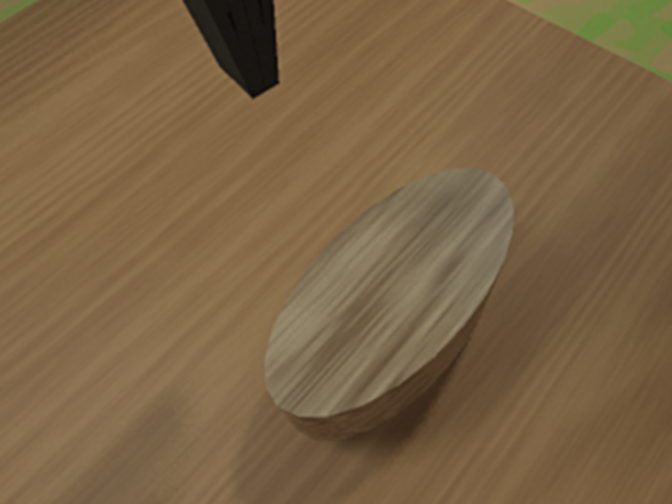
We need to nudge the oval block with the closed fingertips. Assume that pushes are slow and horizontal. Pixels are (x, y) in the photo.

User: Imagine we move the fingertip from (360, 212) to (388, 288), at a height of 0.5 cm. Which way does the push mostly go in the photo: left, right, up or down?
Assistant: down

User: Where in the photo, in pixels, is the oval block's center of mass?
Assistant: (396, 302)

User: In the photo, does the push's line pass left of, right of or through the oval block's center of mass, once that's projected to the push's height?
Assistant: Through it

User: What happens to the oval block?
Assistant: It slides along with almost no turn.
